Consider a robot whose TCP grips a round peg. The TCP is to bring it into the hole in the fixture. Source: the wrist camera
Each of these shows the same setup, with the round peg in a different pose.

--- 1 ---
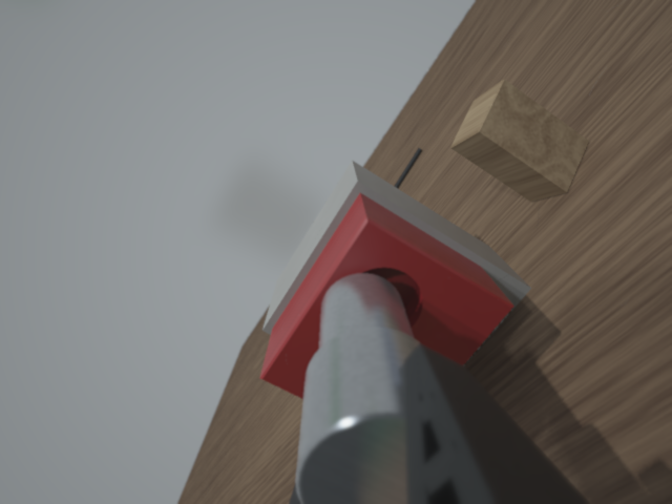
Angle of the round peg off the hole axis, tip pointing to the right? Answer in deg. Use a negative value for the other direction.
0

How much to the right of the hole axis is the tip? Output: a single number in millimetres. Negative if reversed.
-5.8

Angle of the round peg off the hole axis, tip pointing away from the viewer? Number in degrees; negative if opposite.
0

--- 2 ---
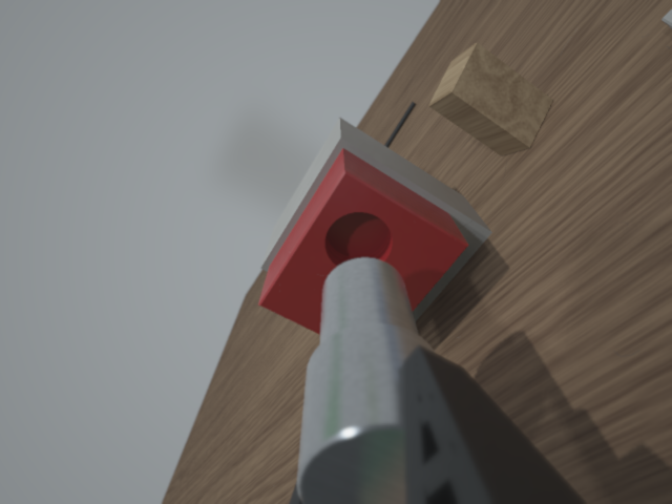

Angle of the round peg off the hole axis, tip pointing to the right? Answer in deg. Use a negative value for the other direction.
0

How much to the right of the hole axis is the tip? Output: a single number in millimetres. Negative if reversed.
0.0

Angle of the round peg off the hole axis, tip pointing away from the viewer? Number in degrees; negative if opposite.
0

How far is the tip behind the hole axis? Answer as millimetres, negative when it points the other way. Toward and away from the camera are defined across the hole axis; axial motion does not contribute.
0.0

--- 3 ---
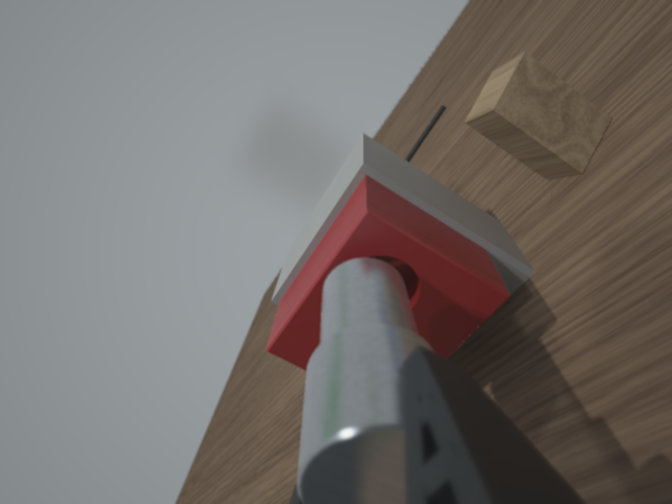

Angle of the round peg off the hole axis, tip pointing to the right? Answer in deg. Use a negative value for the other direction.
-3

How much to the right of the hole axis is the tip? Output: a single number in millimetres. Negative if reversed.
-4.8

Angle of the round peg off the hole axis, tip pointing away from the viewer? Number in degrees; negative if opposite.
1

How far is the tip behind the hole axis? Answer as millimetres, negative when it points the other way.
-3.8

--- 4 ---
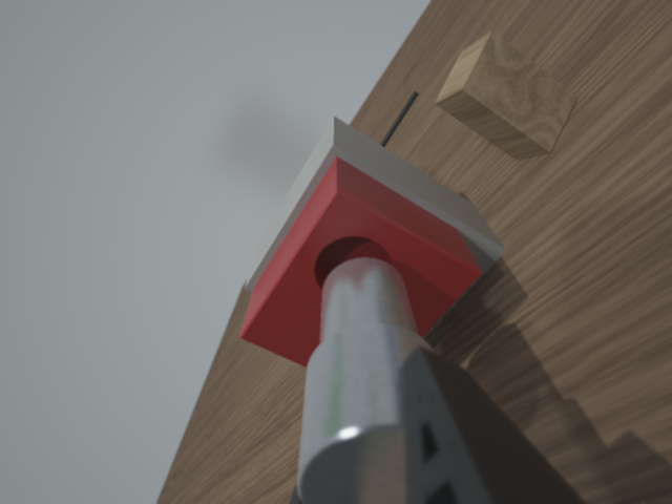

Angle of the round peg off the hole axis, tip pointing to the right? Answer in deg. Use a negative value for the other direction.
0

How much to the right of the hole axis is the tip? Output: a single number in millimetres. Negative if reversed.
2.4

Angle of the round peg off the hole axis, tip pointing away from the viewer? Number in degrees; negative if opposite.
2

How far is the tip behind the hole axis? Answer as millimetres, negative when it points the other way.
1.9

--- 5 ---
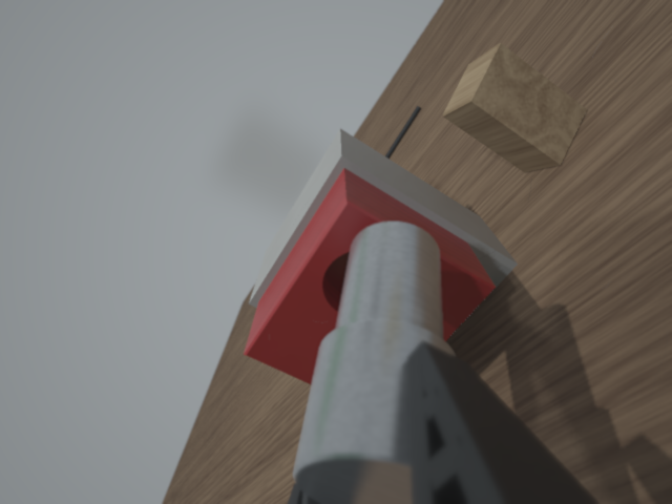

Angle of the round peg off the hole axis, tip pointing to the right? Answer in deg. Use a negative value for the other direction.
12

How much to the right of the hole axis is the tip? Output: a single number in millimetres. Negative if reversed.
9.9

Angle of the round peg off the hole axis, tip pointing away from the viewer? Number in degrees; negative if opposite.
-14

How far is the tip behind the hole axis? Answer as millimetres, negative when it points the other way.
-11.3

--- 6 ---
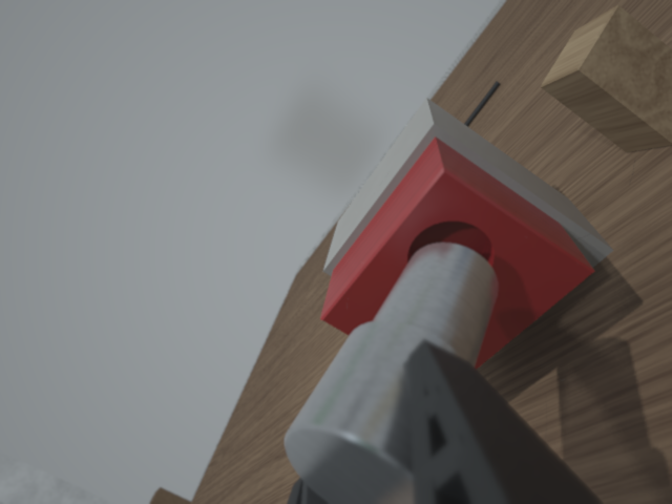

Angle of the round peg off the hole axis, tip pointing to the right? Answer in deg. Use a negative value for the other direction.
21

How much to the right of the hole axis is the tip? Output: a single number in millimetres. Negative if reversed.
0.0

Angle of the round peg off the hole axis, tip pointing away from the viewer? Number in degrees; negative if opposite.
-1

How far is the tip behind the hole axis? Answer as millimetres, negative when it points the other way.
0.0

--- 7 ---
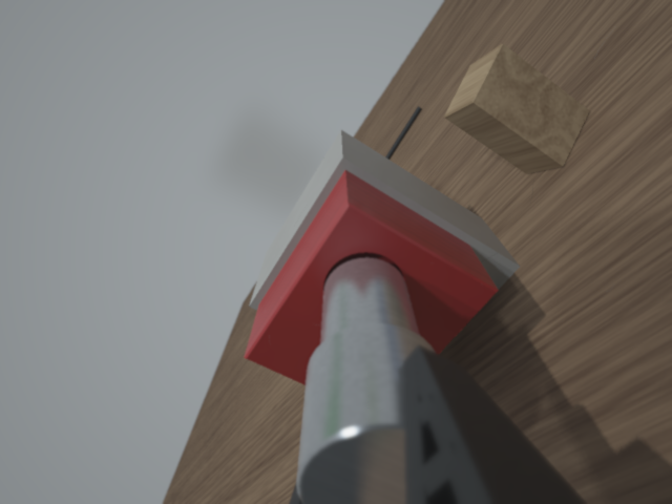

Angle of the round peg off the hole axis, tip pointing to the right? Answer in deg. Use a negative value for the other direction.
0

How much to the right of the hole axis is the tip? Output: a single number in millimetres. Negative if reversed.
0.0

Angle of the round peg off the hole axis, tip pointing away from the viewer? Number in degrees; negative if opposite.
0

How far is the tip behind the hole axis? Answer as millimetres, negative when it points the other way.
0.1

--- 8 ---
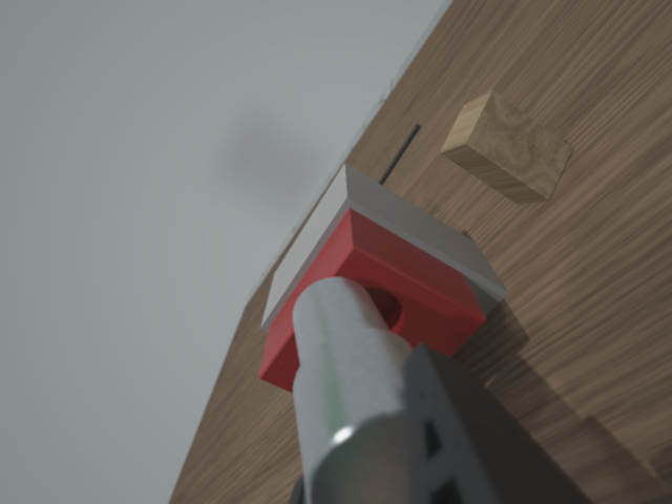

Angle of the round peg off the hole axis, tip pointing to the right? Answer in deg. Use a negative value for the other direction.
-11

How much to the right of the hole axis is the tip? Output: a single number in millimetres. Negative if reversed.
-10.1

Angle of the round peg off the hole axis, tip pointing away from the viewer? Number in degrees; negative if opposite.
7

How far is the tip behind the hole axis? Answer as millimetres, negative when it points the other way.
-9.9
